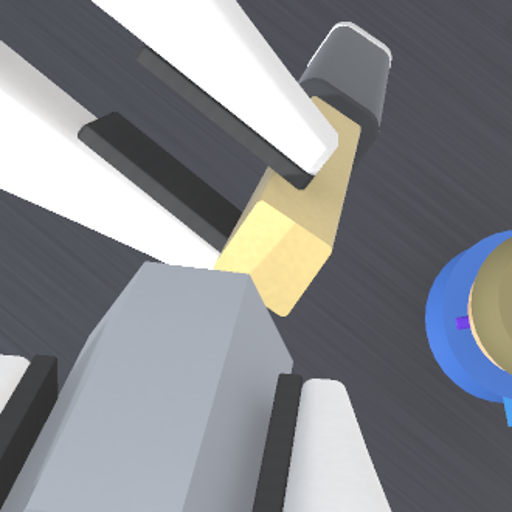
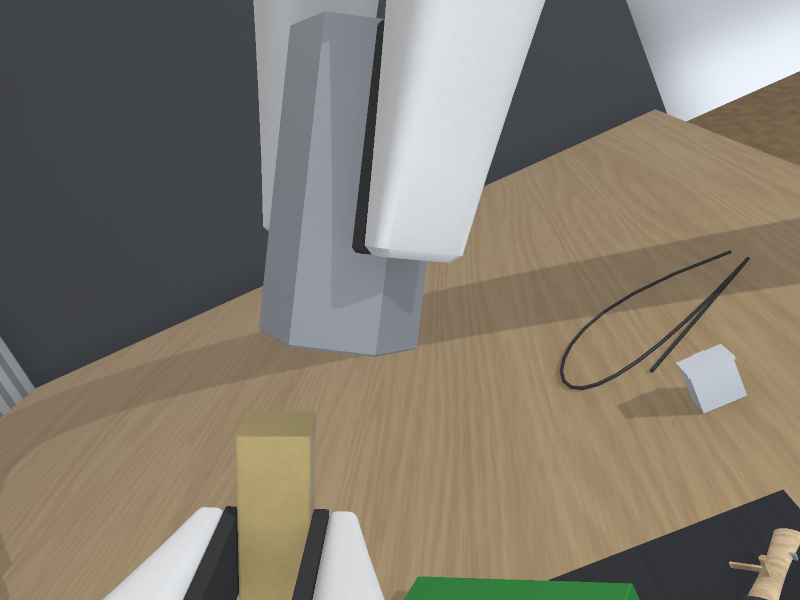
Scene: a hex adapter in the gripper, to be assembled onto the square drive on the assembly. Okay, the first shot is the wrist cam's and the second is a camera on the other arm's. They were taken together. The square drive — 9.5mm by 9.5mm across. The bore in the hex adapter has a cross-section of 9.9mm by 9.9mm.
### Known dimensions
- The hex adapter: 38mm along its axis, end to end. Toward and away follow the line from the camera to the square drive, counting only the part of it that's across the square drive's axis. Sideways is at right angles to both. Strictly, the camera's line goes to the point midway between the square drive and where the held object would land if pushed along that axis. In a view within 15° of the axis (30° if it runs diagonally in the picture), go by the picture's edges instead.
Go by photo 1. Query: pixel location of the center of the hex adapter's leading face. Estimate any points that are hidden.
(191, 347)

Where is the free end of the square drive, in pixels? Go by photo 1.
(272, 259)

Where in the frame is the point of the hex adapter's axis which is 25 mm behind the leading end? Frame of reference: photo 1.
(135, 509)

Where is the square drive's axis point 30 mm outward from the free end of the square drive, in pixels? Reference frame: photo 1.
(228, 371)

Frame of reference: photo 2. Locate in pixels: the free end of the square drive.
(277, 423)

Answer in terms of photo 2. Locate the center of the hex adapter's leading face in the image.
(337, 340)

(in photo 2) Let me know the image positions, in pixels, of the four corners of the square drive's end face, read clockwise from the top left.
(246, 411), (315, 411), (310, 436), (234, 436)

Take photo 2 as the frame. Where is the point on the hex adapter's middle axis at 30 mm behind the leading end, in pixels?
(365, 99)

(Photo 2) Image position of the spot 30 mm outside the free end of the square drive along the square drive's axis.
(274, 194)

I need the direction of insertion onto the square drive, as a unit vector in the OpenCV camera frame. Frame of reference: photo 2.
[-0.02, 0.98, 0.19]

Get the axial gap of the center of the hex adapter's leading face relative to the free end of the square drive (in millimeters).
11.9 mm

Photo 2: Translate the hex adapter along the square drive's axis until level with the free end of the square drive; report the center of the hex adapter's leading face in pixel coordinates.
(337, 430)

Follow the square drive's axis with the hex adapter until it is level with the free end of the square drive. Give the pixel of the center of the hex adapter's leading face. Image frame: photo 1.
(212, 305)

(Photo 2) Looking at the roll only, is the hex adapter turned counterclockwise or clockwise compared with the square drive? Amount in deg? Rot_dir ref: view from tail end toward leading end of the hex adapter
Clockwise, 32°

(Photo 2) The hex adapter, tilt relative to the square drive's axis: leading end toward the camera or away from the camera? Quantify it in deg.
Toward, 4°

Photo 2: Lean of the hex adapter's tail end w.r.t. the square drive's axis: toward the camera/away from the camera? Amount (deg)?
Away, 4°

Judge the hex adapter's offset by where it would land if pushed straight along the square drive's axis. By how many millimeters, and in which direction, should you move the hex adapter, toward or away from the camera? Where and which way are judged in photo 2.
3.1 mm away from the camera

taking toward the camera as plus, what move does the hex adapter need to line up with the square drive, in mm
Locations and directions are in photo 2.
-3.1 mm

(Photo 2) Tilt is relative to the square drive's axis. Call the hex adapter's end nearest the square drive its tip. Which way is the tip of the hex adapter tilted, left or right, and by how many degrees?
Left, 6 degrees

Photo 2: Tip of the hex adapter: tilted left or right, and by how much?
Left by 6°

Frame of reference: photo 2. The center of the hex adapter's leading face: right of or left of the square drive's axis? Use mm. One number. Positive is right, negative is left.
+7.8

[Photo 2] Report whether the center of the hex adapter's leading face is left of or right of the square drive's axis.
Right

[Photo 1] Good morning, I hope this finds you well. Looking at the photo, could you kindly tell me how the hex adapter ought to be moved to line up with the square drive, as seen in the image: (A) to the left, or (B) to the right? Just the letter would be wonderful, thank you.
B

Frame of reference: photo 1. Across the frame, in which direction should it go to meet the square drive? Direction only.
right
